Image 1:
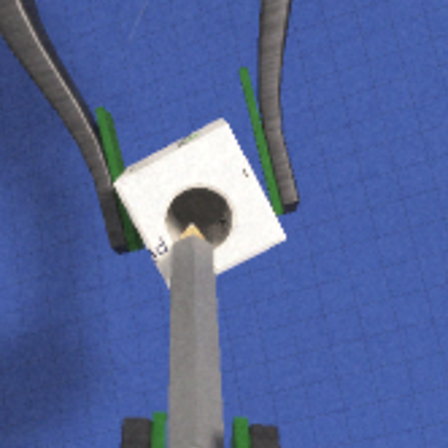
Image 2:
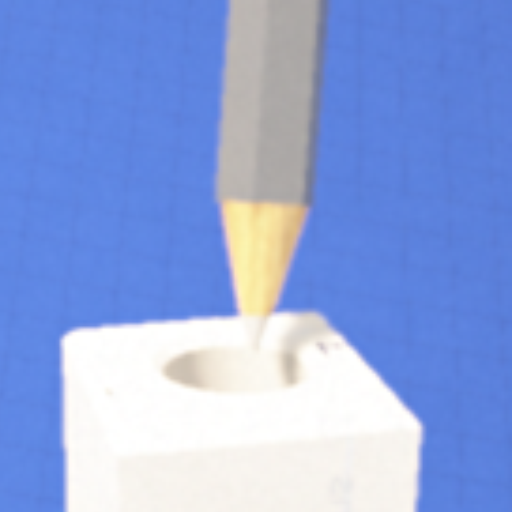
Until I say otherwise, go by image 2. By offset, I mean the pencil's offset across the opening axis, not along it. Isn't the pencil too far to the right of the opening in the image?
Yes
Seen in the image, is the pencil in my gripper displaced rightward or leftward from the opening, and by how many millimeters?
Rightward, 1.6 mm
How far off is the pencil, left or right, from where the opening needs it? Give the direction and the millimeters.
1.6 mm right
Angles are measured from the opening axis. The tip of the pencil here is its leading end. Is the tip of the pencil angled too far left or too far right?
Too far left
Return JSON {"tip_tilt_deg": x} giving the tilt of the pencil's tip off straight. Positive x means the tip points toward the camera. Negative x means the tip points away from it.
{"tip_tilt_deg": 18}
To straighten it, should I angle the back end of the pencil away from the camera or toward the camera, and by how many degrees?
Toward the camera, 18 degrees
